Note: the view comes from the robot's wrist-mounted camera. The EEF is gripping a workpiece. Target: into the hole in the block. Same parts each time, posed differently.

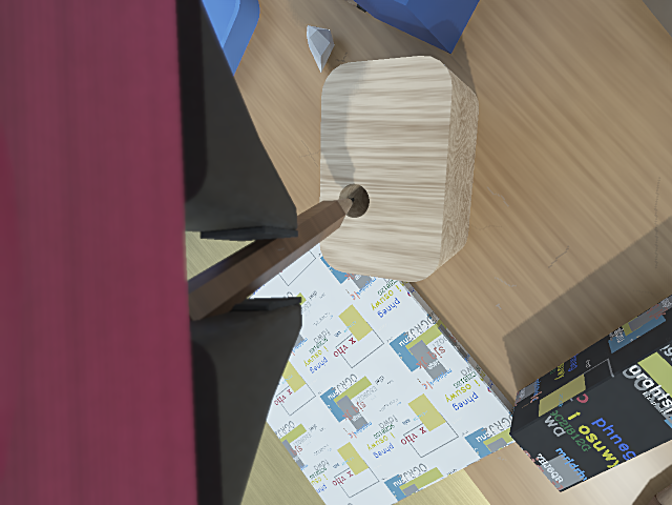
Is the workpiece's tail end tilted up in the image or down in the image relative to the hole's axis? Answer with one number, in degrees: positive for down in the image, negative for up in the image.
+12

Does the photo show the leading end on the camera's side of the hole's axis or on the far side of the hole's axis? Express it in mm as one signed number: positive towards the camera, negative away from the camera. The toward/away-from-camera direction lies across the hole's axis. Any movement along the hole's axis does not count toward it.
0
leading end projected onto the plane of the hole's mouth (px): [353, 199]

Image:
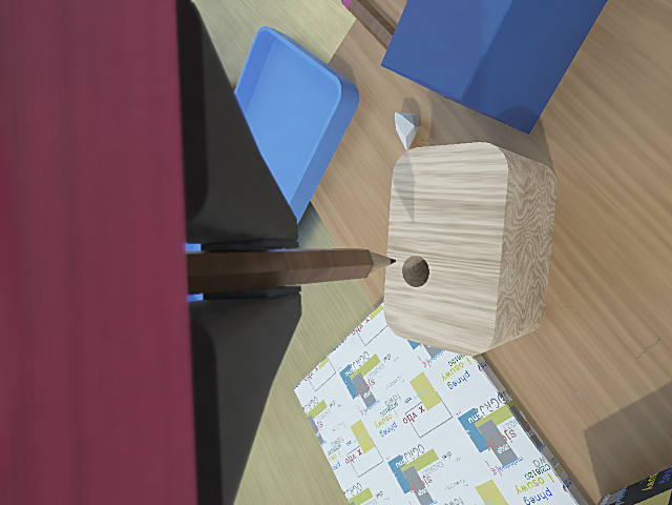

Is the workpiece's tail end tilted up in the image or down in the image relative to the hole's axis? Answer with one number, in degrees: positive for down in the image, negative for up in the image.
0

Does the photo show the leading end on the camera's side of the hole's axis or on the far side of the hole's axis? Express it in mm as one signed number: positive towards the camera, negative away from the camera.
+4

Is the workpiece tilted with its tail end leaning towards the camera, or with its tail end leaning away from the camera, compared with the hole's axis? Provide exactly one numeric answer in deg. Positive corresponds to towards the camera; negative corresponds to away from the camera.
0
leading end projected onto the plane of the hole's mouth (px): [422, 259]

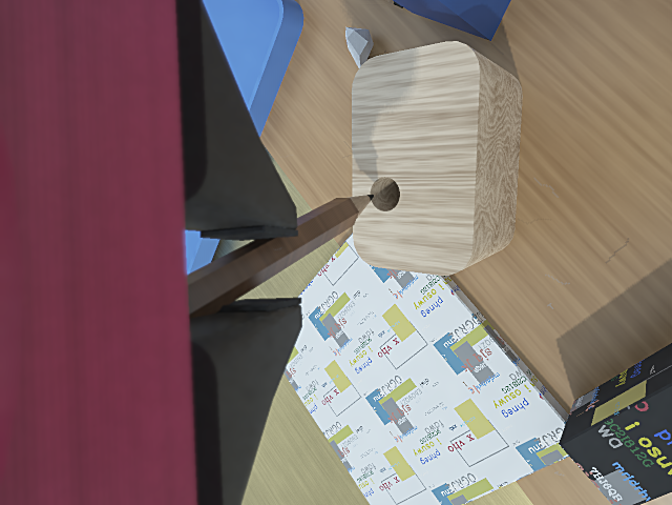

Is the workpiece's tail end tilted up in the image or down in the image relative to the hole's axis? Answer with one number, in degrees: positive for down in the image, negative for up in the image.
+13

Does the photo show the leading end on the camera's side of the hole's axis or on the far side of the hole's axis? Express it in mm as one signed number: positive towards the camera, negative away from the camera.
-2

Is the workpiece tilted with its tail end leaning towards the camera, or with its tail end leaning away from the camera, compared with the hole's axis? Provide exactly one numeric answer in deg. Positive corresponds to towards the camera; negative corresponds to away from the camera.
+1
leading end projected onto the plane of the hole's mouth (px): [380, 195]

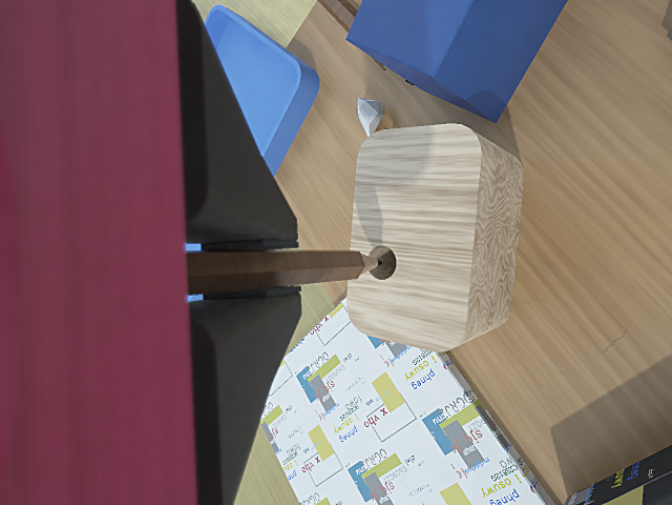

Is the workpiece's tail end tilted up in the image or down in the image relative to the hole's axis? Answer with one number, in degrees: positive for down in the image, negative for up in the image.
0

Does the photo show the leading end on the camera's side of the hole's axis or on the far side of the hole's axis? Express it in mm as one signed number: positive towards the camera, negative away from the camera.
0

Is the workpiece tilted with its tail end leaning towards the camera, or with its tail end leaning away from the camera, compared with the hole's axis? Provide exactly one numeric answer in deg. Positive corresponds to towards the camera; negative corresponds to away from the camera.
0
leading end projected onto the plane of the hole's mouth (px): [381, 262]

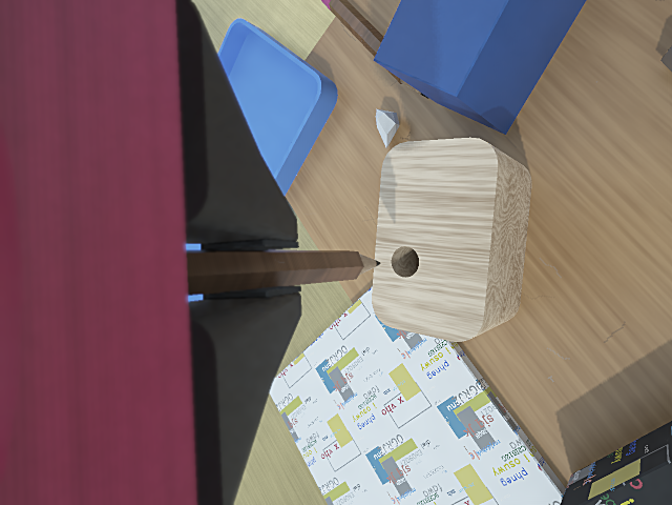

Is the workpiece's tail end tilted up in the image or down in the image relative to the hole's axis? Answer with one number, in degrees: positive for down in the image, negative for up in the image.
0

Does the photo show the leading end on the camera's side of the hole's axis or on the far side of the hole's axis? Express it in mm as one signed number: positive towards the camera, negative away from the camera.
0

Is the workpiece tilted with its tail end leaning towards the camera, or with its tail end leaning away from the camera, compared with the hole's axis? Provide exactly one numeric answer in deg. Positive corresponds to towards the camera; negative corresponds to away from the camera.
0
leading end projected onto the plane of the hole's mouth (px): [404, 261]

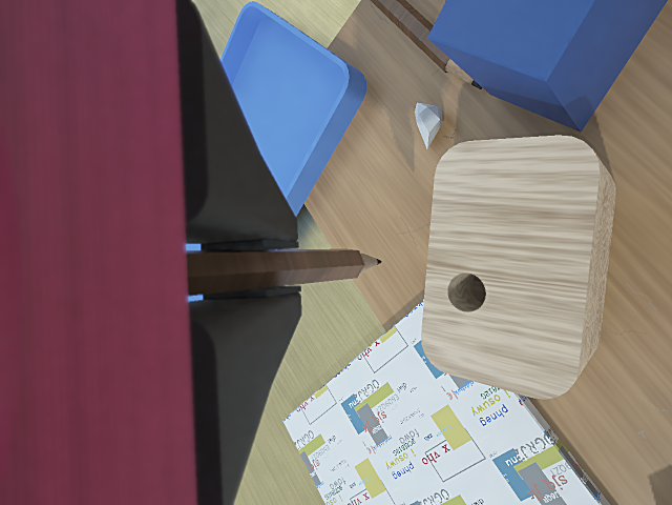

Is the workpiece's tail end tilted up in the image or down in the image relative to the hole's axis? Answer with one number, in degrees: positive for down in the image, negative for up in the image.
0

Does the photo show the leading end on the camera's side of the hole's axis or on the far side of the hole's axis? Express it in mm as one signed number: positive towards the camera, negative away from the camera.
-29

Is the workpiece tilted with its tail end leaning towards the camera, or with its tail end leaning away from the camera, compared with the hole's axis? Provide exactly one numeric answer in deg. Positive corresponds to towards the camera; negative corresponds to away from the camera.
0
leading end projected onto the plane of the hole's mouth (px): [380, 261]

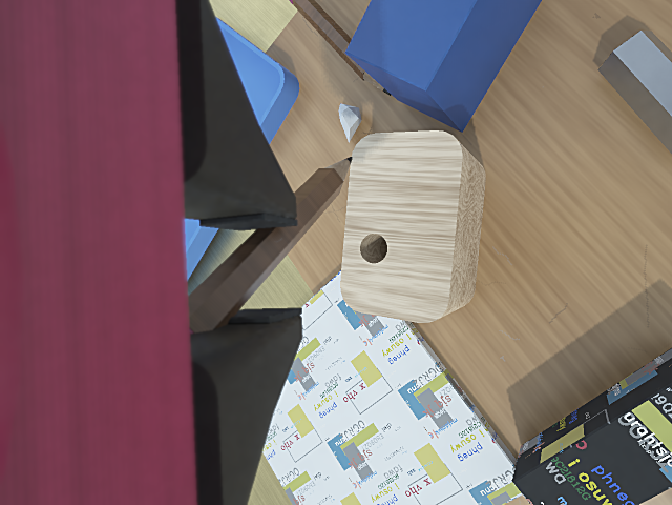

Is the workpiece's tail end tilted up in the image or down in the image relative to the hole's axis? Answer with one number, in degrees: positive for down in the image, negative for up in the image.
+34
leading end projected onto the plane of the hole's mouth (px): [382, 171]

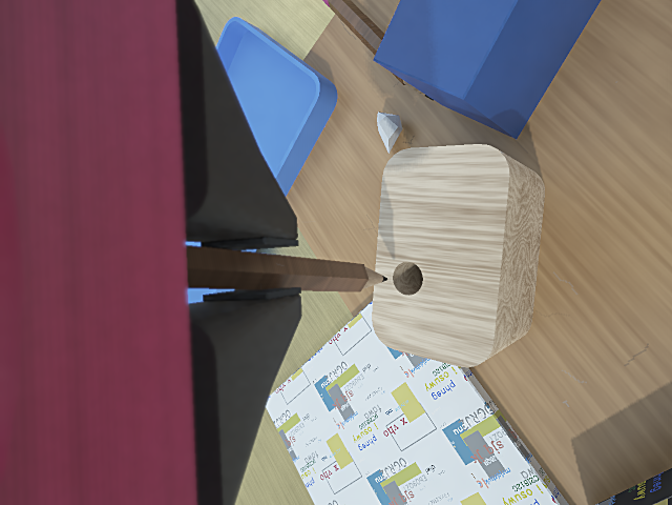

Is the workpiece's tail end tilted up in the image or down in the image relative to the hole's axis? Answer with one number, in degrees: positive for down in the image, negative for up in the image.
-5

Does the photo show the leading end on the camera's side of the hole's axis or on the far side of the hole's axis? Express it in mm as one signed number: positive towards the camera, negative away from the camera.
-3

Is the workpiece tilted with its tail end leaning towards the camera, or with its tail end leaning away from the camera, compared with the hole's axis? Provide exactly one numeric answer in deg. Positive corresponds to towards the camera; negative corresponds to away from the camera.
-2
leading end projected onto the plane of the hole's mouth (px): [398, 277]
